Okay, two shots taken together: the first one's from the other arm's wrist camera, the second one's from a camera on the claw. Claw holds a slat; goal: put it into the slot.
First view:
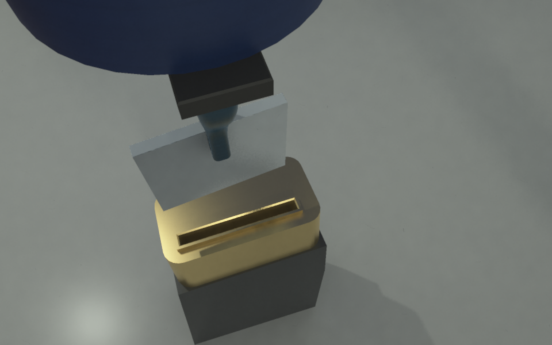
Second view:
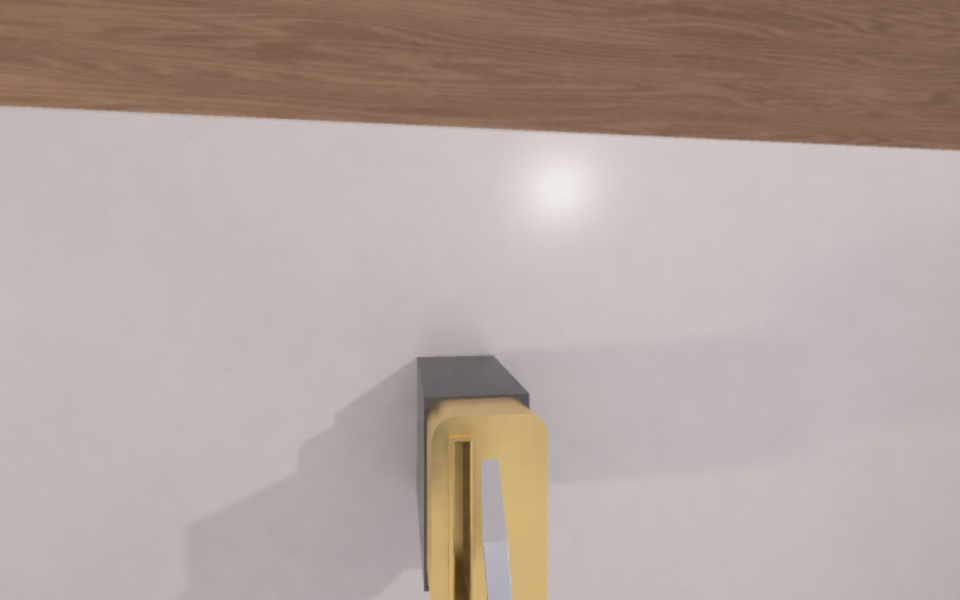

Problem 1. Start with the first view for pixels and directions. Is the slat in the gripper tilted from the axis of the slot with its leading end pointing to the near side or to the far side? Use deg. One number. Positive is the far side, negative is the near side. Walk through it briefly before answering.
Leading end at (224, 183)
20 mm back along its center line: (219, 164)
If it were straight, that would be at (218, 159)
The difference has a component of 5.6 px to the near side
At about 1.59 px/mm, that's 5.6 / 1.59 = 3.5 mm
Its rear end leans asin(3.5 / 20) = 10° that way, so its leading end points to the far side
So: 10
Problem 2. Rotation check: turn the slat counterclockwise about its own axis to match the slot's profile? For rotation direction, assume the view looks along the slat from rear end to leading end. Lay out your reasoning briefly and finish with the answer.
Across its leading end, its midline runs from (161, 206) to (282, 160)
Matched to the slot, that would run from (160, 201) to (284, 165)
So it's rolled about 5° counterclockwise
So: no
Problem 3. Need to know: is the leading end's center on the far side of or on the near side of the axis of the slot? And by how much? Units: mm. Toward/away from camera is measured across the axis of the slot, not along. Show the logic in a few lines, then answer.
The first view: leading end at (224, 183), slot at (238, 221)
The second view: leading end at (497, 552), slot at (462, 525)
Let g be the gap along the axis, d the offset away from the first view's camera, and s the offset to the right in the first view
s ≈ -2.8 mm
In the first view it looks 21.0 mm out along the axis: 0.53 g + 0.85 d + 0.01 s = 21.0
In the second view it looks 9.2 mm across the axis (right is positive): 0.94 d - 0.33 s = 9.2
Solving: g = 25.6 mm, d = 8.8 mm
So: 8.8 mm to the far side
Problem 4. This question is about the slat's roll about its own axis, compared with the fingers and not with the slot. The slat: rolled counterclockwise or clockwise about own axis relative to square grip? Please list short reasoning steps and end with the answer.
Across its leading end, its midline runs from (161, 206) to (282, 160)
Square in the fingers, that would run from (160, 201) to (284, 165)
So it's rolled about 5° counterclockwise
So: counterclockwise
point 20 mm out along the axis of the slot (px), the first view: (233, 201)
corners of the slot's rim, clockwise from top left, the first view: (177, 234), (293, 198), (297, 208), (180, 244)
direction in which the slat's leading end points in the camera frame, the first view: [0.00, 0.46, 0.89]
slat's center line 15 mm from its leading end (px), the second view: (499, 578)
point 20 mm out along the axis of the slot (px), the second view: (470, 552)
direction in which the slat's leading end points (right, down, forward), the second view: [0.00, 0.00, 1.00]
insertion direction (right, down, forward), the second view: [-0.18, 0.00, 0.98]
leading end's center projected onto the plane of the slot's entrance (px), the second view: (484, 517)
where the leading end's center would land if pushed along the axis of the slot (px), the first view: (230, 209)
